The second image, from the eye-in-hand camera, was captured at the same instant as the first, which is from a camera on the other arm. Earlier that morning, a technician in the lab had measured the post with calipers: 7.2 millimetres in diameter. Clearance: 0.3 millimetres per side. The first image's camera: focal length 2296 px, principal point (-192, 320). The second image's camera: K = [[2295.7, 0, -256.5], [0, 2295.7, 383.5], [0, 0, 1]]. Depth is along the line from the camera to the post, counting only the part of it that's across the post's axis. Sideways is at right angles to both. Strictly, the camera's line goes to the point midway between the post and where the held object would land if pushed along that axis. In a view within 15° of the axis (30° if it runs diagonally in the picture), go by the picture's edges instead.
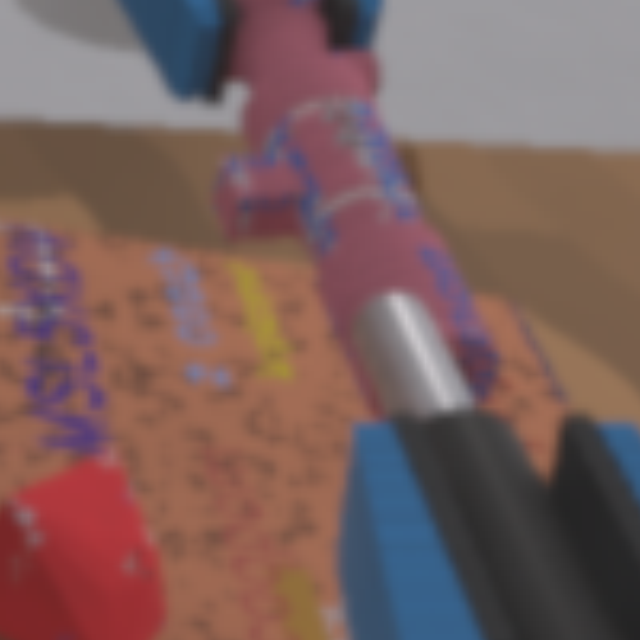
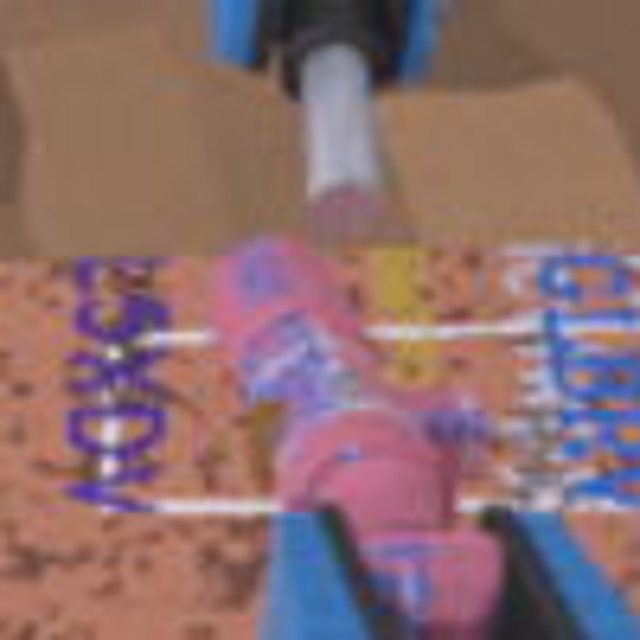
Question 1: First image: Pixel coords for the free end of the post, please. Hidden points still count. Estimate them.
(390, 327)
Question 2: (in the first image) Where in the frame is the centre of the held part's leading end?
(434, 385)
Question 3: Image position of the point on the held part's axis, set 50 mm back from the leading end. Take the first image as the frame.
(283, 63)
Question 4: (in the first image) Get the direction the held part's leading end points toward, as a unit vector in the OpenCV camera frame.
[0.15, 0.70, -0.70]
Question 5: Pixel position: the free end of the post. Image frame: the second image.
(346, 208)
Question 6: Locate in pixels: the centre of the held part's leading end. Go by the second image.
(270, 294)
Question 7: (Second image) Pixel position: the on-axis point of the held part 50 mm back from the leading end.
(396, 567)
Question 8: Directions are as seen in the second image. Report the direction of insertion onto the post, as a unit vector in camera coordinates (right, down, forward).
[0.13, -0.69, 0.71]
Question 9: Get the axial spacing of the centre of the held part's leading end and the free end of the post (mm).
4 mm
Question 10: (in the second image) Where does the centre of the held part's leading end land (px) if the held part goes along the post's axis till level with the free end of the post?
(268, 269)
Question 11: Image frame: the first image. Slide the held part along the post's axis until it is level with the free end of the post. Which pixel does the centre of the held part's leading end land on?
(445, 406)
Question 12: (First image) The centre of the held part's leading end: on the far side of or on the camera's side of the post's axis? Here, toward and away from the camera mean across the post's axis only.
far side
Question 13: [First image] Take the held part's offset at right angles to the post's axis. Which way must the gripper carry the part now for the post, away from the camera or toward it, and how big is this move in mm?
Toward the camera, 11 mm.
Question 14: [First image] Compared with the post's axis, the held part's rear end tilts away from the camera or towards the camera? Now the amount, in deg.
towards, 17°
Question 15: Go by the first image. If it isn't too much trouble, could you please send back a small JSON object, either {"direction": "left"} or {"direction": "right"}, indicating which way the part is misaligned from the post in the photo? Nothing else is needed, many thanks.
{"direction": "right"}
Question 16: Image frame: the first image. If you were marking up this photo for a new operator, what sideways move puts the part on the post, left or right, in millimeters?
Left, 1 mm
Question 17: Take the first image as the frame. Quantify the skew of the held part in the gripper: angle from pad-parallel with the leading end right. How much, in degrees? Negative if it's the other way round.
0
